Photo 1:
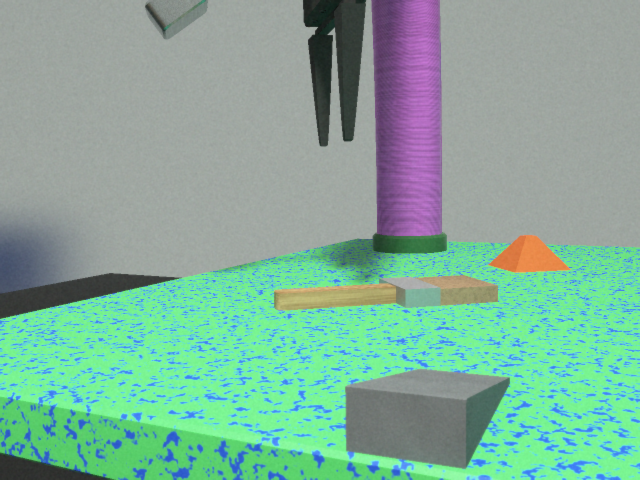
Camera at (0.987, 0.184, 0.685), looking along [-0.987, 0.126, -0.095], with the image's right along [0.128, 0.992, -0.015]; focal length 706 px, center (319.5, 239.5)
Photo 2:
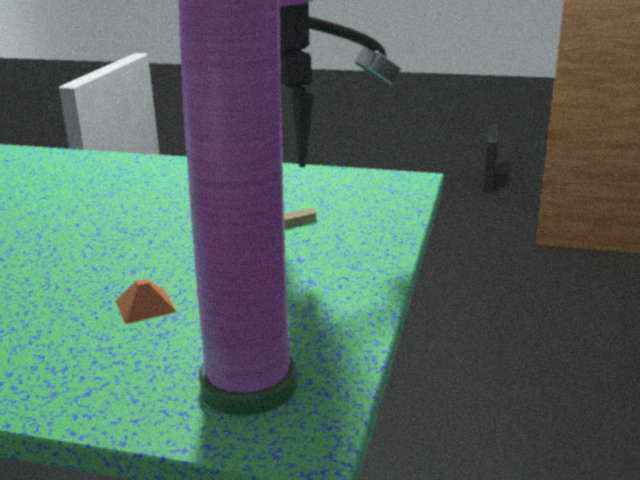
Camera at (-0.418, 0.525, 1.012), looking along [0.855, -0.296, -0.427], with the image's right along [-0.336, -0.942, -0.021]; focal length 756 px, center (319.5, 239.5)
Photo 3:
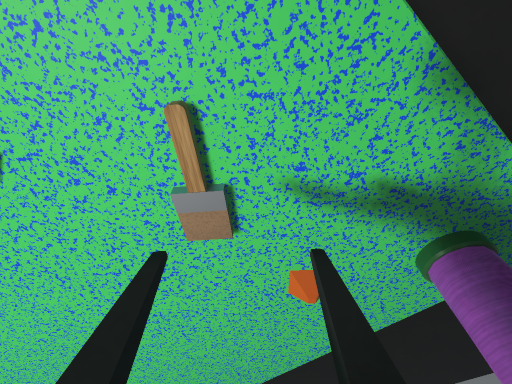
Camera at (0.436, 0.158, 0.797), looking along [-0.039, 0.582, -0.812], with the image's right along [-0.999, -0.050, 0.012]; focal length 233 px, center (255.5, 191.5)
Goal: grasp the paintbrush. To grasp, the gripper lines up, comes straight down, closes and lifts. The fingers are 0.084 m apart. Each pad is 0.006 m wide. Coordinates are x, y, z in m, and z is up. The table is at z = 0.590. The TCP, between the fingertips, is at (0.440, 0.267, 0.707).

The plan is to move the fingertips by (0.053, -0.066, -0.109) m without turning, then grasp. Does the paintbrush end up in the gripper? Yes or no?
No

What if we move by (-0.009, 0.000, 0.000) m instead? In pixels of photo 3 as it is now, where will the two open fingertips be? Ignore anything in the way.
(182, 254) and (325, 251)

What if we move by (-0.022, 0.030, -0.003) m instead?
(208, 280) and (333, 278)
